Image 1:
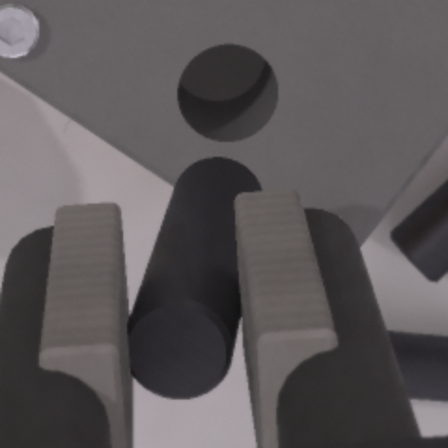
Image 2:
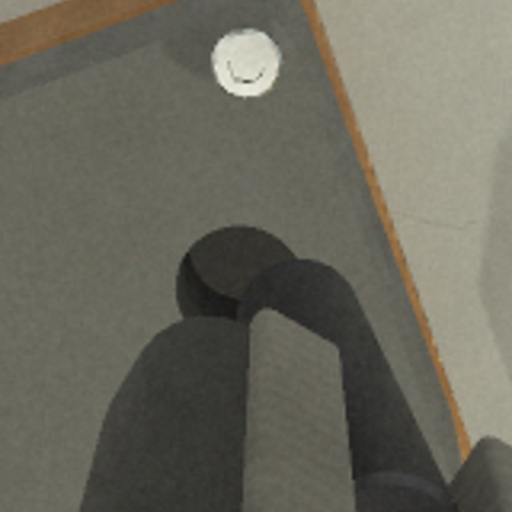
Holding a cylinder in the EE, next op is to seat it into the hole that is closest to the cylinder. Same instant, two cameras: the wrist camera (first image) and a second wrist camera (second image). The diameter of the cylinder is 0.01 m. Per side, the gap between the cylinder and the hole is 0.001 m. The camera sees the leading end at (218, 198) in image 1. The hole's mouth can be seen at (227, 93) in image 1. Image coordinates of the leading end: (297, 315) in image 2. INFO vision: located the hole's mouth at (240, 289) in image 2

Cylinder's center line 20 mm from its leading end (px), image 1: (200, 265)
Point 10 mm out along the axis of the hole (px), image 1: (234, 117)
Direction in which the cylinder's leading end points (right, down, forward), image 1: [0.13, -0.36, 0.92]
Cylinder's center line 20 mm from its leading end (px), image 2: (334, 413)
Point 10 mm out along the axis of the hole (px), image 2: (235, 319)
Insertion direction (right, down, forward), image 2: [0.06, -0.18, 0.98]
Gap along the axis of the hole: 2.12 cm
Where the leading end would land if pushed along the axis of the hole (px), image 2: (298, 251)
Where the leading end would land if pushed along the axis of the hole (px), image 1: (207, 142)
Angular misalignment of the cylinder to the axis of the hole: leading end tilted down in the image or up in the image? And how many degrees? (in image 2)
4° up
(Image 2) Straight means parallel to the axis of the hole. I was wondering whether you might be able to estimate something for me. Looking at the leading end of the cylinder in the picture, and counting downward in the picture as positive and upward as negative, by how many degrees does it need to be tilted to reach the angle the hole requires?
+4°
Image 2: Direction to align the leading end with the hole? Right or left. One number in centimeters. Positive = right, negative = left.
-0.54
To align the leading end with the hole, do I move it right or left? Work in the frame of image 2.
Left
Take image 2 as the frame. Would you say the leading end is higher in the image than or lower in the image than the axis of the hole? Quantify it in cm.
0.36 cm higher
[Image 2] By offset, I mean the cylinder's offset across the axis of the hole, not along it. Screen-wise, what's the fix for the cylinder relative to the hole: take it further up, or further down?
Take it further down on the screen.
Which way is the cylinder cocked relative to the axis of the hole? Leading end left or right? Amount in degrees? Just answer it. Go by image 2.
8° left
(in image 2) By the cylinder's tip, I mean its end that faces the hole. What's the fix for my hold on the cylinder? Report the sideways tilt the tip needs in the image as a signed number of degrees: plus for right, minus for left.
8°
